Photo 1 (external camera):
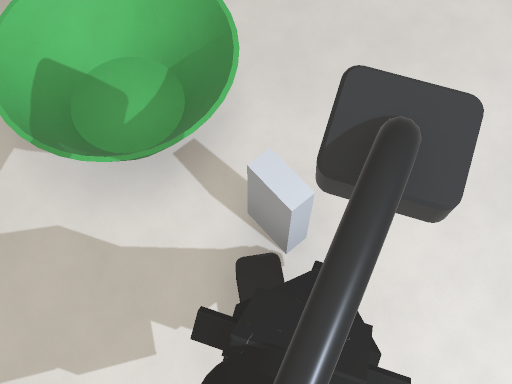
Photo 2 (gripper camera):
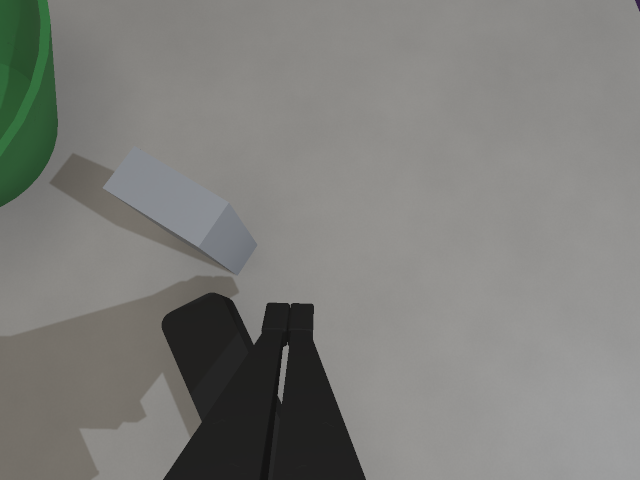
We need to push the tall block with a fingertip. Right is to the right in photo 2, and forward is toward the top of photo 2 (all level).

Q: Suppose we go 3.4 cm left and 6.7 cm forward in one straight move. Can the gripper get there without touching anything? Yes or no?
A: No
